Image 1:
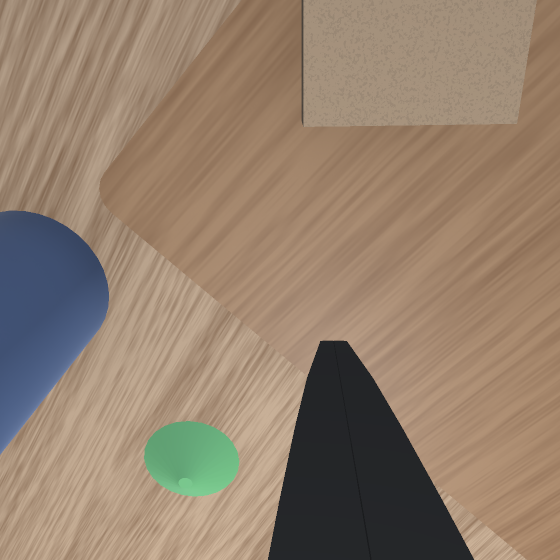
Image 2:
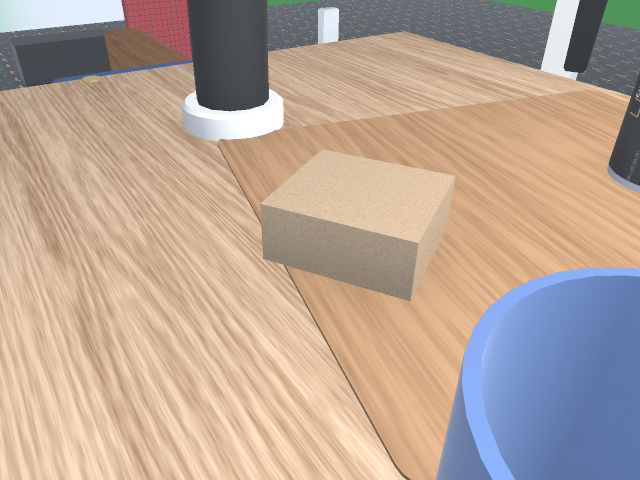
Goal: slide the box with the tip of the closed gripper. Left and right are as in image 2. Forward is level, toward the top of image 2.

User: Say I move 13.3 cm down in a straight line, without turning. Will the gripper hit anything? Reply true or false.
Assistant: true
